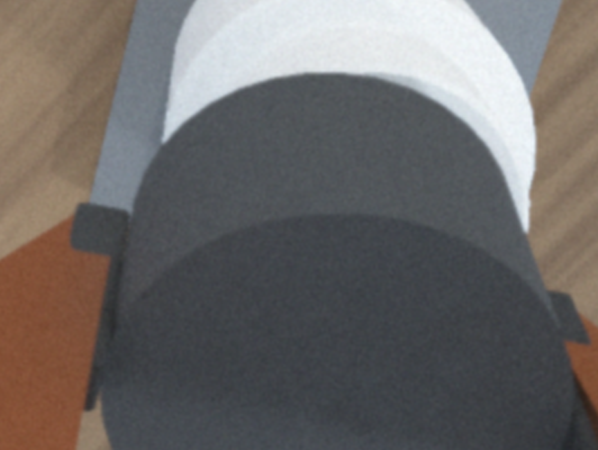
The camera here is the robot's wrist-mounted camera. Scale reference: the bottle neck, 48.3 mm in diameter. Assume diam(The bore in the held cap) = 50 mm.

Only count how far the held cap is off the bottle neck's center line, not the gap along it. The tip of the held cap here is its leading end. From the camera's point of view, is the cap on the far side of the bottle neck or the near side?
The near side
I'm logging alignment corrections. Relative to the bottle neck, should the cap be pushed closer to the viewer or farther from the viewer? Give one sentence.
It should be pushed farther from the viewer.
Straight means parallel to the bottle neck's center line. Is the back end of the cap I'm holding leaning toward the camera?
No.
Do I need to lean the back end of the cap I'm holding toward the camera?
Yes.
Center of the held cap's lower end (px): (321, 238)
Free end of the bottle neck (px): (366, 221)
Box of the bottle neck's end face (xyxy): [209, 73, 523, 360]
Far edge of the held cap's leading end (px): (358, 381)
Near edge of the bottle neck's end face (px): (333, 76)
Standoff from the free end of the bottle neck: 6 mm
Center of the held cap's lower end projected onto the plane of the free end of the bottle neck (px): (317, 216)
